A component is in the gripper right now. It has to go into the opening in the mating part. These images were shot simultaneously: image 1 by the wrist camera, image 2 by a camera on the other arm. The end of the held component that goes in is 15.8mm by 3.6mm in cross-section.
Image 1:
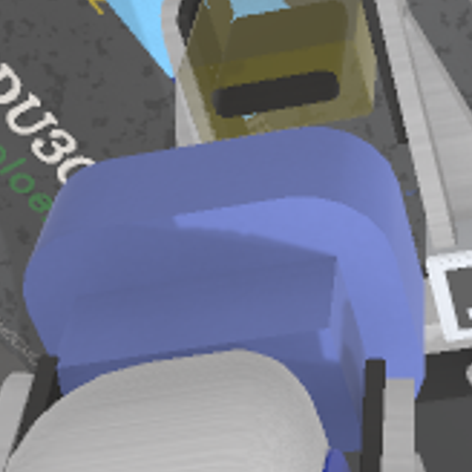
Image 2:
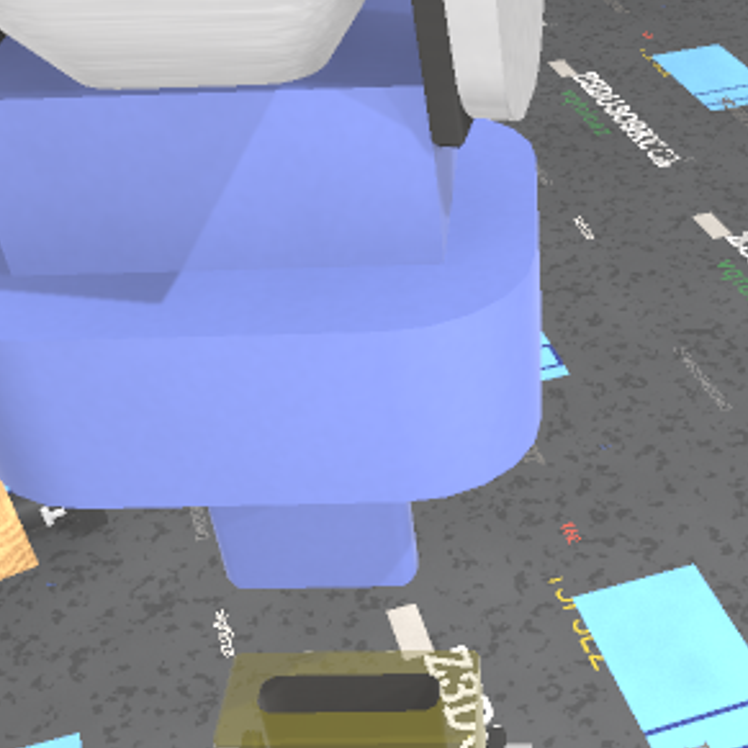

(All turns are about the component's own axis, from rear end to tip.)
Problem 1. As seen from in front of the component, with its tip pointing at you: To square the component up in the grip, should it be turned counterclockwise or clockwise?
counterclockwise

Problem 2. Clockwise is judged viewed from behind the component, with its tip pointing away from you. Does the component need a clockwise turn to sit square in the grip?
yes

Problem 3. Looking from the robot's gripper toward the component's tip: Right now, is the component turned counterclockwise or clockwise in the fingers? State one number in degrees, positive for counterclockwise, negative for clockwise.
+12

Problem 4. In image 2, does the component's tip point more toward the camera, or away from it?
away

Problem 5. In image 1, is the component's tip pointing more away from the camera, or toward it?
away
